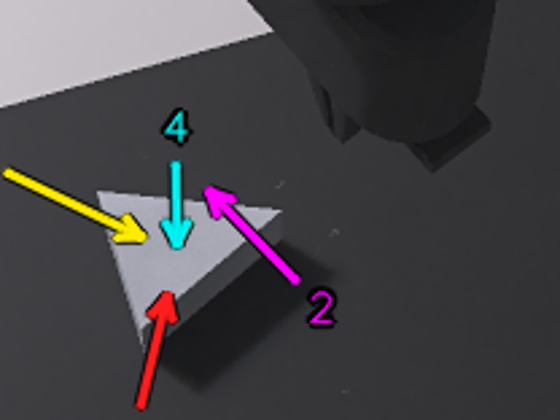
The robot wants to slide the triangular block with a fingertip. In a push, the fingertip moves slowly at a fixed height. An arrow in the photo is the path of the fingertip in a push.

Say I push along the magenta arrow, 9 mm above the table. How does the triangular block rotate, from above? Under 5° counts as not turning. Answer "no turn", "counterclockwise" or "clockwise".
counterclockwise
